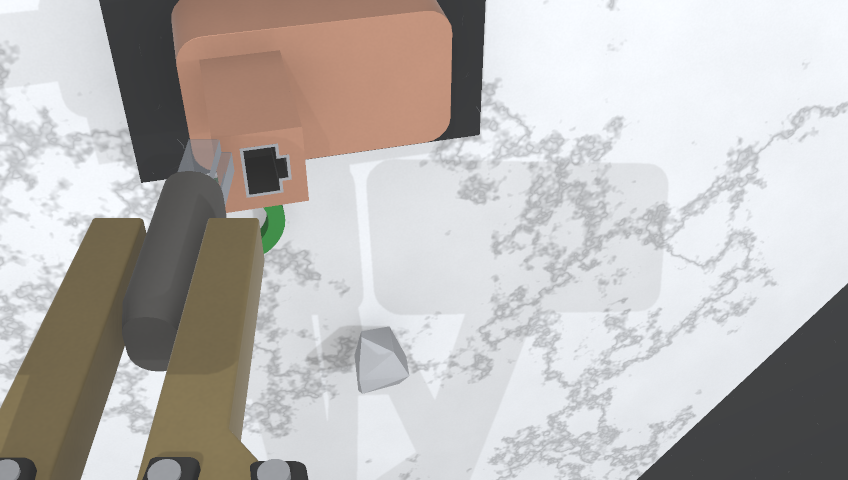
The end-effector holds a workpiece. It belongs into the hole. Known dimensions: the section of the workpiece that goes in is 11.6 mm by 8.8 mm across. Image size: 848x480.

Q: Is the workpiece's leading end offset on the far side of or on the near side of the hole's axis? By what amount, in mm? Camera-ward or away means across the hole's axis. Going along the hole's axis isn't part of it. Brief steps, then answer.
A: Tip at (208, 161), hole at (262, 170)
Gap along the axis ≈ 3.1 mm
Pushed straight in, it lands at (206, 153)
Its miss has a component of 26.1 px to the near side
Scale that way ≈ 3.72 px/mm
Offset = 26.1 / 3.72 = 7.0 mm
Answer: near side, 7.0 mm
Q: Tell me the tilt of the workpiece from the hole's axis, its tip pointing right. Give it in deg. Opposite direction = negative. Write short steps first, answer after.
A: Tip at (208, 161)
50 mm back along its center line: (160, 321)
If it were straight, that would be at (230, 315)
The difference has a component of 70.3 px left
At about 5.76 px/mm, that's 70.3 / 5.76 = 12.2 mm
Its back end leans asin(12.2 / 50) = 14° that way, so its tip points right
Answer: 14
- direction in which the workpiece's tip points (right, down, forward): [0.00, -0.63, 0.77]
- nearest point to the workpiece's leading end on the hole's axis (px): (263, 178)
